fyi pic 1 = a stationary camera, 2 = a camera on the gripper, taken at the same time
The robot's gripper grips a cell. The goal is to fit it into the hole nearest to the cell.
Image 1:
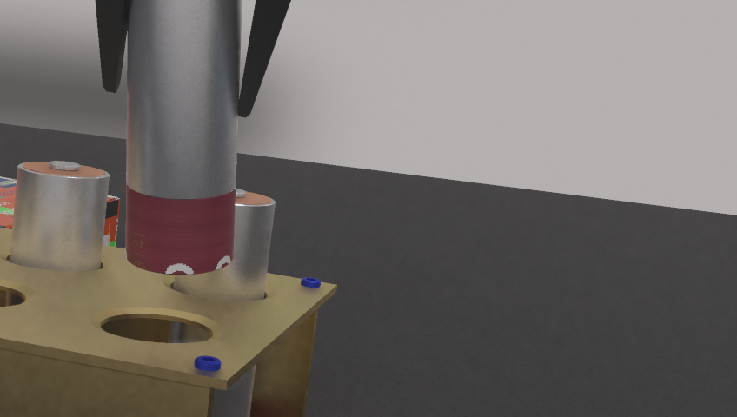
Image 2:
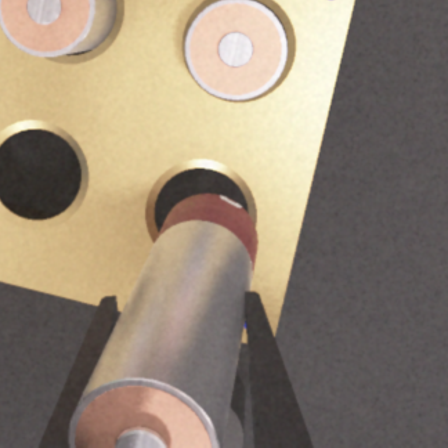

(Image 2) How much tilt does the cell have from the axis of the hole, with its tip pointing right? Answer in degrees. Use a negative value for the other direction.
4
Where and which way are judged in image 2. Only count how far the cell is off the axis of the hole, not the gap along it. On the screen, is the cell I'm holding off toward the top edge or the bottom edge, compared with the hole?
bottom
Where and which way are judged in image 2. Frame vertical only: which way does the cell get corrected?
Toward the top
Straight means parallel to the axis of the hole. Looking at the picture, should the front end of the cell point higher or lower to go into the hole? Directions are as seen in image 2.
lower
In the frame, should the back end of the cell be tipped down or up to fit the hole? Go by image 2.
up
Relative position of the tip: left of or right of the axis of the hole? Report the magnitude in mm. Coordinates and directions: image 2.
right, 3.1 mm
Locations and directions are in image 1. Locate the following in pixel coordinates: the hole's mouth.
(157, 324)
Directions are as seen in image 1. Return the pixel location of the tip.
(179, 257)
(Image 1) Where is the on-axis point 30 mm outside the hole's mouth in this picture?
(173, 176)
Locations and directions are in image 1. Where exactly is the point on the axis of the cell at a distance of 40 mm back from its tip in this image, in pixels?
(184, 56)
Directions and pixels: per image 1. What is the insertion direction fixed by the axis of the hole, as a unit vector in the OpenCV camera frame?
[-0.13, 0.98, 0.15]
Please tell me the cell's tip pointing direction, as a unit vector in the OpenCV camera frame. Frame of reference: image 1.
[-0.07, 0.95, 0.30]
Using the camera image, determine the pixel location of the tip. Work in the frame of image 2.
(210, 238)
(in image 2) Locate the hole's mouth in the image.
(200, 215)
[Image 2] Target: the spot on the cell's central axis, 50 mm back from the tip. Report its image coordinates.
(168, 367)
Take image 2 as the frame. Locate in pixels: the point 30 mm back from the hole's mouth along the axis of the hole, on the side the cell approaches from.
(189, 251)
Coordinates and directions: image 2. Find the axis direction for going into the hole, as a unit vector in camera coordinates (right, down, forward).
[0.10, -0.07, 0.99]
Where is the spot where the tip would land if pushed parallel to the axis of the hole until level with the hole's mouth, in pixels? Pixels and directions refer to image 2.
(214, 222)
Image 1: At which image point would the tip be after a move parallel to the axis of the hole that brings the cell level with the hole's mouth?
(172, 328)
